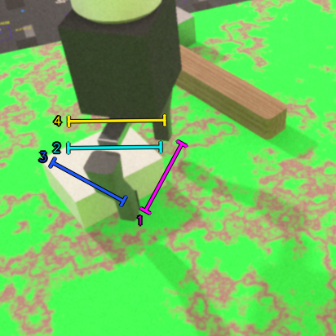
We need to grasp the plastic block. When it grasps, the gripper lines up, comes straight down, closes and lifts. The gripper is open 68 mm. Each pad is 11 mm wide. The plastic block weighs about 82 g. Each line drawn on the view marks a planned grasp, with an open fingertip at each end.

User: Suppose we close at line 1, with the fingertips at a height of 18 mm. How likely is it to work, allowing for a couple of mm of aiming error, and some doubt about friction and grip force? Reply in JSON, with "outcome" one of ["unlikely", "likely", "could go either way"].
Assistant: {"outcome": "unlikely"}
